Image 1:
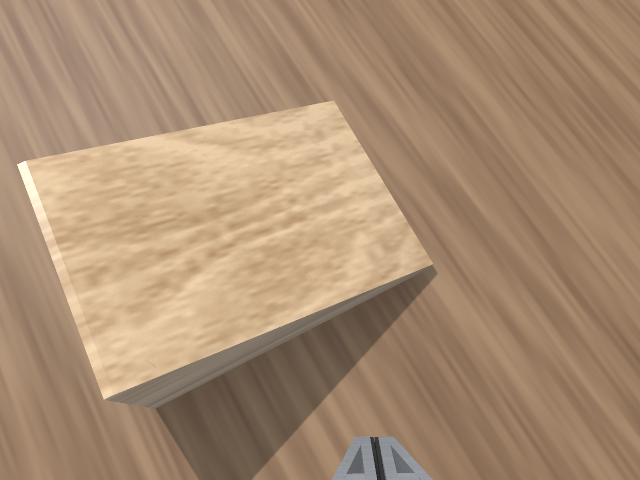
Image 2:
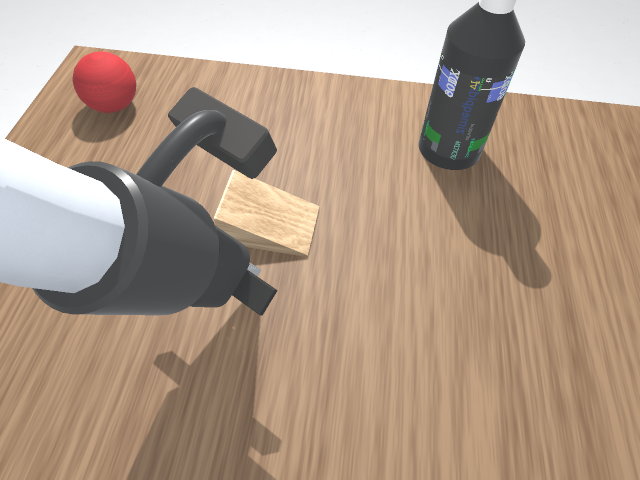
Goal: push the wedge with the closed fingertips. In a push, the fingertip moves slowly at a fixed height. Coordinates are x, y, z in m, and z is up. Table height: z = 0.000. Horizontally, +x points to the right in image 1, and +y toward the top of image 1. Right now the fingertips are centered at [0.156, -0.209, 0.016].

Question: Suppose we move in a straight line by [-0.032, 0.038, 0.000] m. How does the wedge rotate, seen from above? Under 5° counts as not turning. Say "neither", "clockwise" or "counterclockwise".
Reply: neither
